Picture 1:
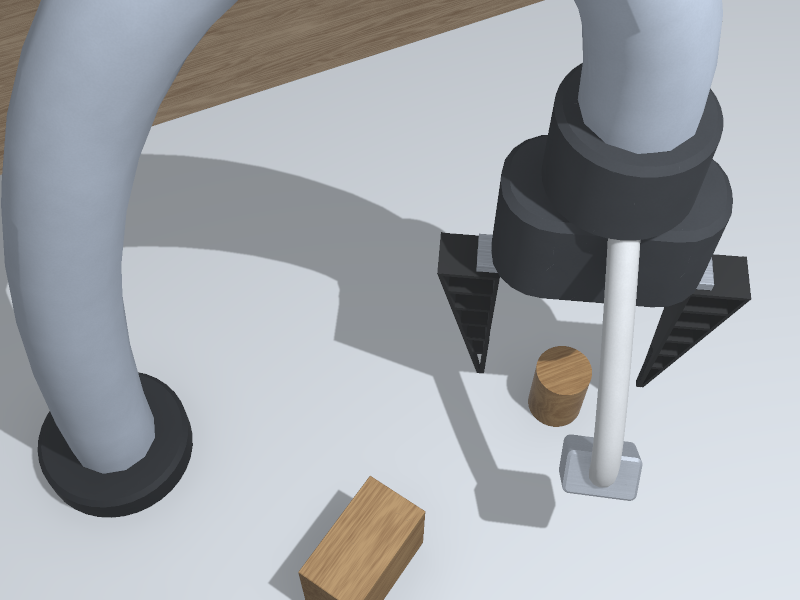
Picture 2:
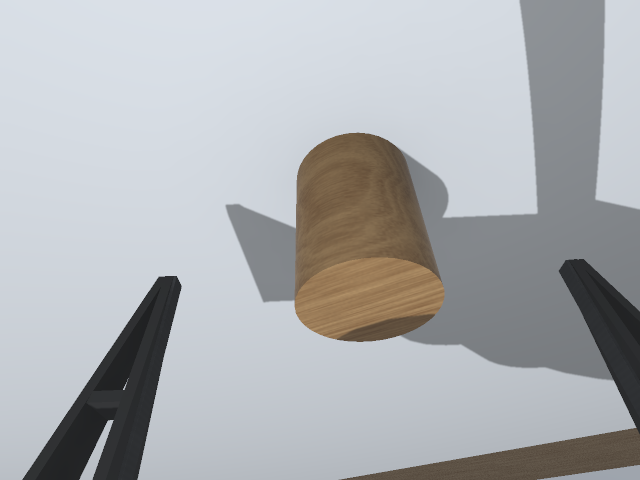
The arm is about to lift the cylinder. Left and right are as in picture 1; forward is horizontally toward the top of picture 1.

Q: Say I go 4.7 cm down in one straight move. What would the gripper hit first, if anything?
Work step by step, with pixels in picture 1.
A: Path of the gripper's tip: (559, 377) to (549, 410)
Height above the table: 3.5 cm to -1.2 cm
After 3.5 cm, a finger hits the table at (479, 393).
Answer: The table
